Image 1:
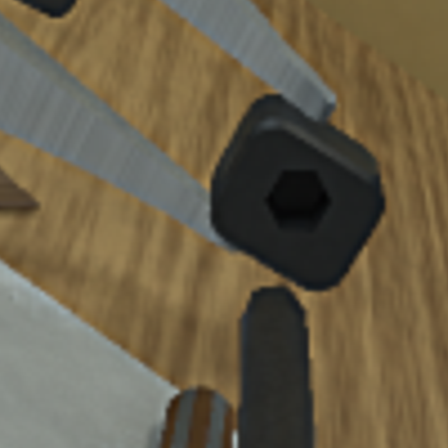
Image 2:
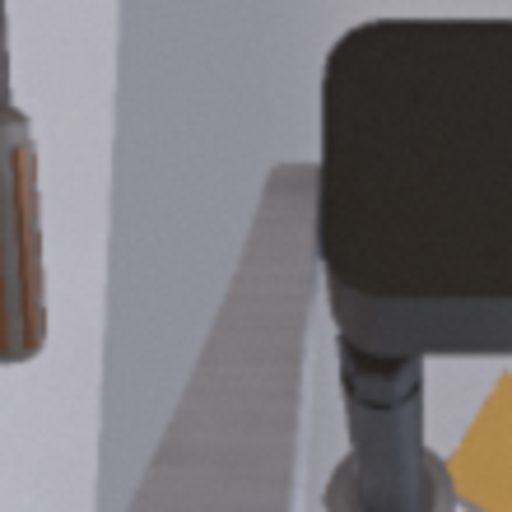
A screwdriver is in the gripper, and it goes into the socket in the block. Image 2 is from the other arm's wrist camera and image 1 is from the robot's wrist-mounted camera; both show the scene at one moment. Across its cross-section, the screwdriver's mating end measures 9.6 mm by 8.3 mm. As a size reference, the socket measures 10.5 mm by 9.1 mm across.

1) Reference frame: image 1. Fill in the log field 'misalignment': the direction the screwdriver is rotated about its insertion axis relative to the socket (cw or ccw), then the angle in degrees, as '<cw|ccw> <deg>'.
ccw 8
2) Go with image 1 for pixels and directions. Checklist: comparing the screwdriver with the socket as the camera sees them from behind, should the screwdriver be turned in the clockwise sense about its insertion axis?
Yes
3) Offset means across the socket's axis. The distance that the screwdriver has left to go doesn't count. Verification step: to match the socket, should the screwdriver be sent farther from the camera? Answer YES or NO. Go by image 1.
NO
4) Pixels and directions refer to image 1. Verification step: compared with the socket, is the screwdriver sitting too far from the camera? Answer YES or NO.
YES
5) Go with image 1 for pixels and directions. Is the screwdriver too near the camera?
No
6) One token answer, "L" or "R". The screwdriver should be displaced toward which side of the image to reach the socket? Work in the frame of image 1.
R
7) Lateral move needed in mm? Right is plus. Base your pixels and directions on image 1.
4.5 mm
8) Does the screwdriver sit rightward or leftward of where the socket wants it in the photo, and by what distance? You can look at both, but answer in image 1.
Leftward, 4.5 mm
